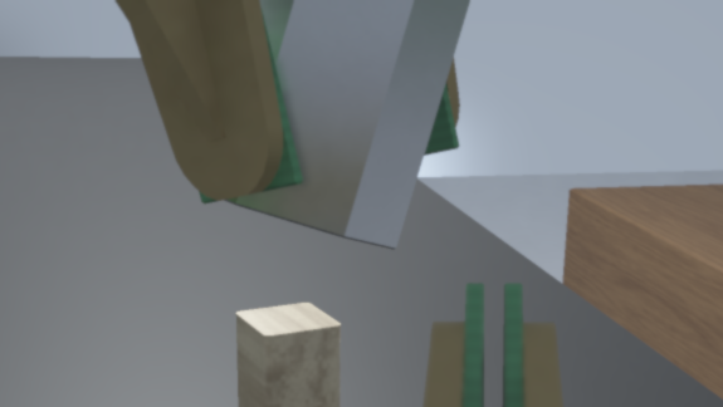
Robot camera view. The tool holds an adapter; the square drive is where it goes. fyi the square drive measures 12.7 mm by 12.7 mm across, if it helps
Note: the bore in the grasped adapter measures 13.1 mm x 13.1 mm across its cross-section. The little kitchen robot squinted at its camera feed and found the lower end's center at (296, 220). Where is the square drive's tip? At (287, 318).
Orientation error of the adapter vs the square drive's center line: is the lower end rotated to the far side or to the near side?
near side
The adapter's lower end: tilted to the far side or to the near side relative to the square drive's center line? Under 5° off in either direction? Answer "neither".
near side
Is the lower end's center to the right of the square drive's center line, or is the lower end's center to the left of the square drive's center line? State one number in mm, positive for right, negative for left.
1.4
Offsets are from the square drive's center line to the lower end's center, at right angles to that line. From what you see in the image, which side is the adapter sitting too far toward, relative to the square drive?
The right
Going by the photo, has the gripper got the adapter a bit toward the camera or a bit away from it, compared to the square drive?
A bit toward the camera, 3.8 mm.
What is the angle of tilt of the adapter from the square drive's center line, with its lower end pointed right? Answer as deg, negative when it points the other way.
-16.3
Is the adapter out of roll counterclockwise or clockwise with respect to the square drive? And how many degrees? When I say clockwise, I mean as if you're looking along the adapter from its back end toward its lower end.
0.5° counterclockwise
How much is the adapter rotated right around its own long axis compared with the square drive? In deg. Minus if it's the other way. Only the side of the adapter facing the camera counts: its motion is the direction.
0.5
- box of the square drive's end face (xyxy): [234, 302, 342, 336]
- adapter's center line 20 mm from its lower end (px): (334, 89)
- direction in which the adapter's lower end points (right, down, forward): [-0.29, 0.95, 0.08]
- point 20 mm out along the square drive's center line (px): (287, 192)
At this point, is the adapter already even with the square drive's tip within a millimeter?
no
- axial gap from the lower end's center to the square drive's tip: 16.7 mm
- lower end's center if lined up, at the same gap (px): (287, 214)
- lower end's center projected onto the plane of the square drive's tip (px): (297, 326)
